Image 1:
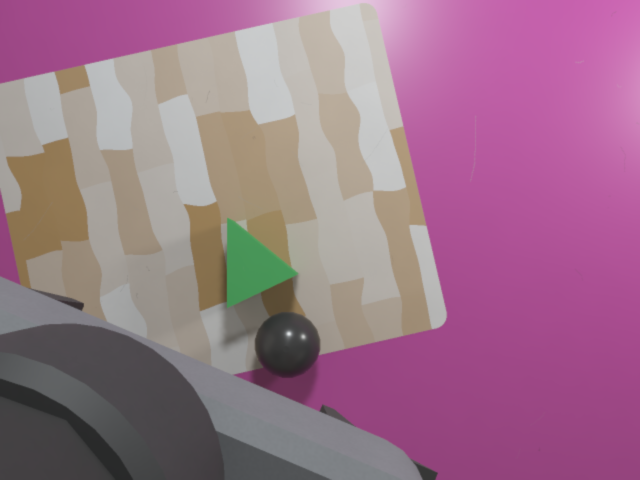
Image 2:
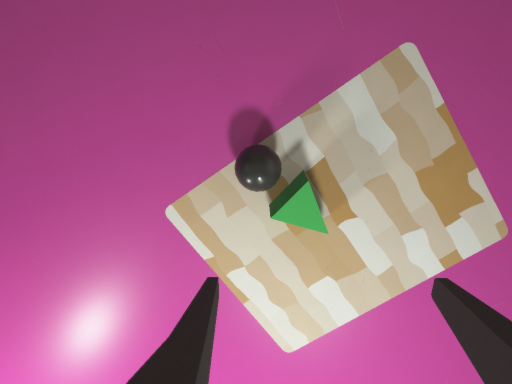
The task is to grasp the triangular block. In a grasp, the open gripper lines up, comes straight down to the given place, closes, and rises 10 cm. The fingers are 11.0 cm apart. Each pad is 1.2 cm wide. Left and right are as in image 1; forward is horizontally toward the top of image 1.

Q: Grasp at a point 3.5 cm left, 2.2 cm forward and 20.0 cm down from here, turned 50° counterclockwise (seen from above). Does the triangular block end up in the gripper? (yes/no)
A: no
